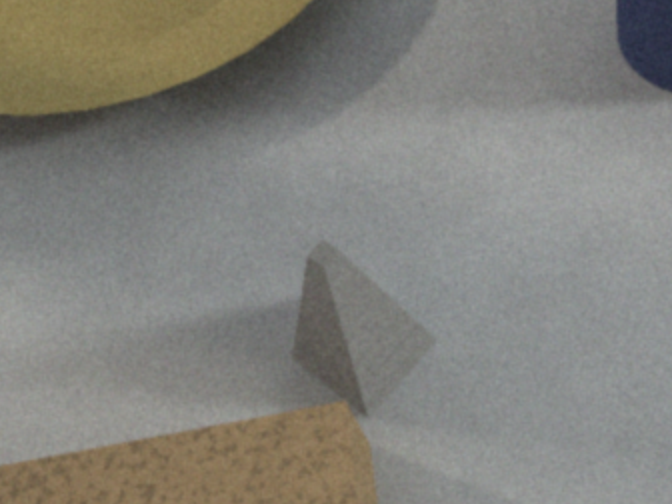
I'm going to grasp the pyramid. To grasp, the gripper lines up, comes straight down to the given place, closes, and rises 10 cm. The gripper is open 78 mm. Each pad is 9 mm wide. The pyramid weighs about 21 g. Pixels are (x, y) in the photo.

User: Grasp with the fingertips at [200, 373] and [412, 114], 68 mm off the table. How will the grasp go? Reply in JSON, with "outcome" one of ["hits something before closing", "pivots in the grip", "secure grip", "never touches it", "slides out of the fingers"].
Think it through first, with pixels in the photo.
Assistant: Way in: clear.
Between the pads: nothing. They close 10 mm short of it.
Answer: {"outcome": "never touches it"}
